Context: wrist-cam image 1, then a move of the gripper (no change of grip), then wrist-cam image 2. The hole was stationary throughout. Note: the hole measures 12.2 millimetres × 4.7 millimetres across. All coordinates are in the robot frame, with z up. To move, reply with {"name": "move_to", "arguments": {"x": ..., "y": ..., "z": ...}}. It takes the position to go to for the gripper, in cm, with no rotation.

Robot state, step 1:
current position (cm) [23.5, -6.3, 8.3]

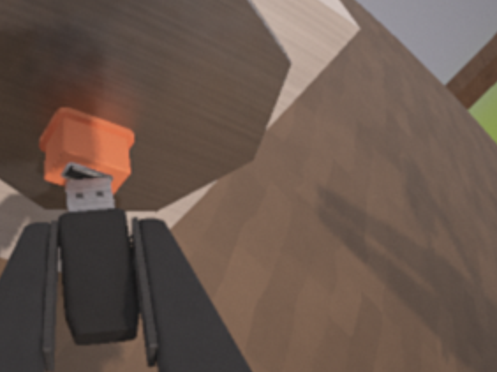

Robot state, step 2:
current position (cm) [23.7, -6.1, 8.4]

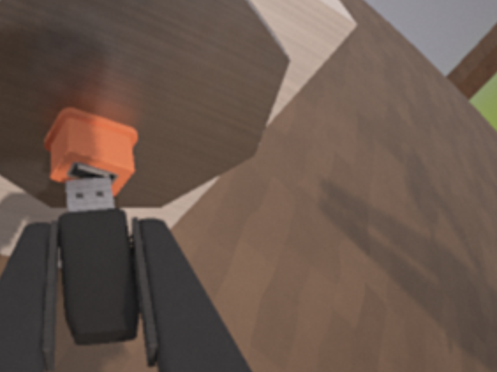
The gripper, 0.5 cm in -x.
{"name": "move_to", "arguments": {"x": 23.2, "y": -6.1, "z": 8.4}}
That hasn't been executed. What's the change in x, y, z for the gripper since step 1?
[0.2, 0.2, 0.1]
